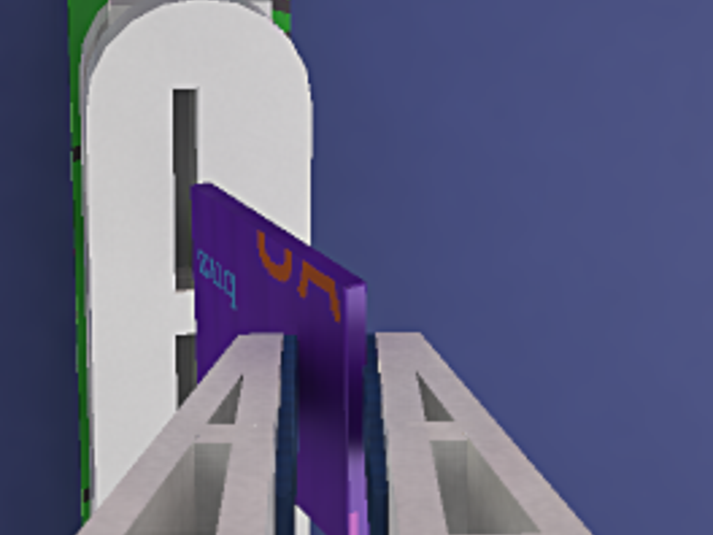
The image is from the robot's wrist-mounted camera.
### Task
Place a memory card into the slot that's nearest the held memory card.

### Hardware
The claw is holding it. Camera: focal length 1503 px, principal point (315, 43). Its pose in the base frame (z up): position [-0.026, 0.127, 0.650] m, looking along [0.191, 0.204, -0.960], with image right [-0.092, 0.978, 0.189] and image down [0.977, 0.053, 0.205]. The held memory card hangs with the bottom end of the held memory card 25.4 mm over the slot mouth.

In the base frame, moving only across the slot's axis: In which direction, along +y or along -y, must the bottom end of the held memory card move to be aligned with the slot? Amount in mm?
0.7 mm +y
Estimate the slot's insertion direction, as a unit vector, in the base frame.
[0.00, 0.00, -1.00]
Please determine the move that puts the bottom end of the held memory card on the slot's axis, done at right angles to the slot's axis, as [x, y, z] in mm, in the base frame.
[-3.2, 0.7, 0.0]
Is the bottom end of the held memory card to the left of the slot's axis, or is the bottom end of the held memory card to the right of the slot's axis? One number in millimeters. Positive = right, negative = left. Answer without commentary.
-1.8
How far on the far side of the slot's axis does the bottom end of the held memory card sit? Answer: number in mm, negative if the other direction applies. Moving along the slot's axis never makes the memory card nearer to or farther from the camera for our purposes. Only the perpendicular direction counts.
2.7
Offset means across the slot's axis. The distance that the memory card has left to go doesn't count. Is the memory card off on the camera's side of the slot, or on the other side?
the other side
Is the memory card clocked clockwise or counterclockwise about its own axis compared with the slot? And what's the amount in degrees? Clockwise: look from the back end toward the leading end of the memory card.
1° counterclockwise
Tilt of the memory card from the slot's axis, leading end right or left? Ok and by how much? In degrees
16° left
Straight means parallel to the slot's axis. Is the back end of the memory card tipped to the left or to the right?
right
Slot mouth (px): (185, 191)
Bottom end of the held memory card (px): (203, 296)
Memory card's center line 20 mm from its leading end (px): (292, 368)
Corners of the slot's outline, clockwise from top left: (172, 89), (196, 89), (198, 289), (175, 291)
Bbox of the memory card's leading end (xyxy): [189, 181, 216, 408]
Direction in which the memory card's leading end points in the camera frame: [-0.47, -0.18, 0.87]
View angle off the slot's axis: 19°
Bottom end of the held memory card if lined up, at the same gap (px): (212, 266)
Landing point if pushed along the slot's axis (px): (177, 216)
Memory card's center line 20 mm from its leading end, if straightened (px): (229, 379)
